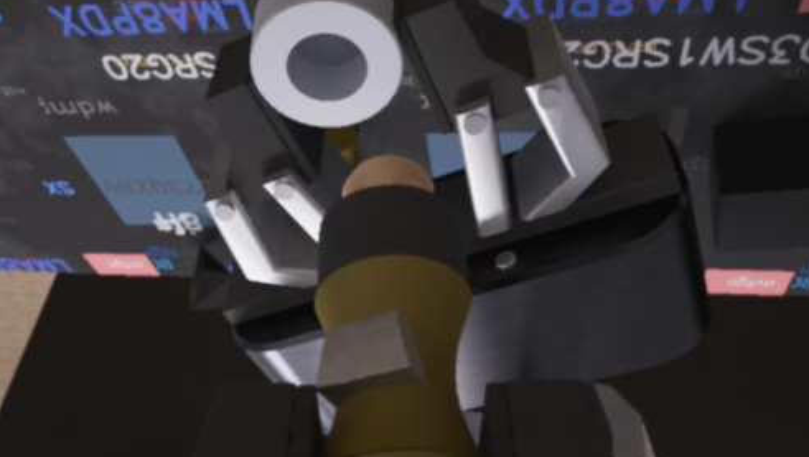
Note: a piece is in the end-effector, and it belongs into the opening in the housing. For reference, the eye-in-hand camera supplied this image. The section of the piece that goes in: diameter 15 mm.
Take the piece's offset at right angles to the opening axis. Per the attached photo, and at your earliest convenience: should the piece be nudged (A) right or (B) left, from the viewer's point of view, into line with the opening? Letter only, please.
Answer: B
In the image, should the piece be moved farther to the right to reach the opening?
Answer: No
